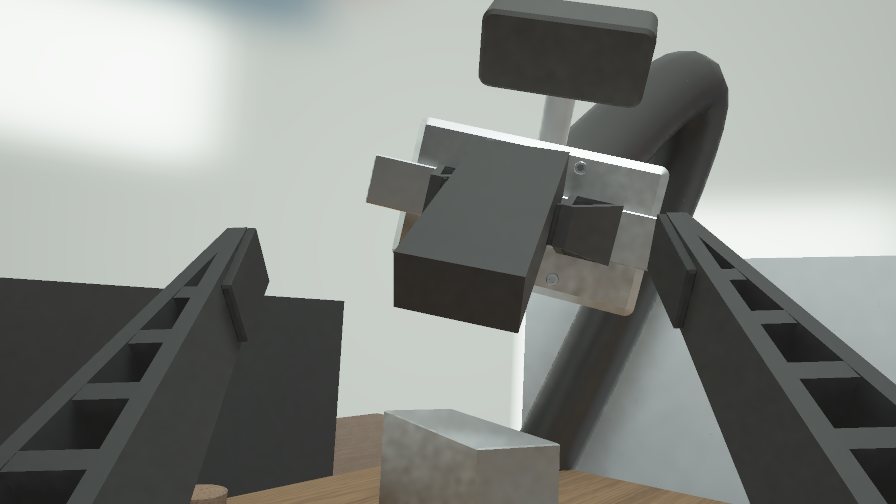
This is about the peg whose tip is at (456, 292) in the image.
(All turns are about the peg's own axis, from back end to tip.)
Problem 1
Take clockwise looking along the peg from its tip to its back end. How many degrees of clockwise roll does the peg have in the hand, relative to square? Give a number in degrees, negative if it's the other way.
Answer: -4

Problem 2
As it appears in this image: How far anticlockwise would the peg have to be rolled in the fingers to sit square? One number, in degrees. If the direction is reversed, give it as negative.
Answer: -4

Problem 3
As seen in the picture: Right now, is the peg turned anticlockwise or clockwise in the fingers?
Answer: Anticlockwise

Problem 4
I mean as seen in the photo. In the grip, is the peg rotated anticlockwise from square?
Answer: Yes
